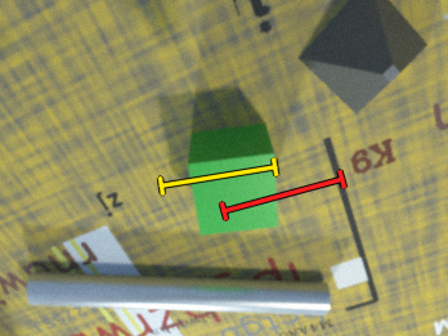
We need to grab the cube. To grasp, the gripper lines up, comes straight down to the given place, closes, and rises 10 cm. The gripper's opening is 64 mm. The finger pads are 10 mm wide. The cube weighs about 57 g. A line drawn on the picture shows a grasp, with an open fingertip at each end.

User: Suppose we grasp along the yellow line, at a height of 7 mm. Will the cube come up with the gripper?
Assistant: Yes.
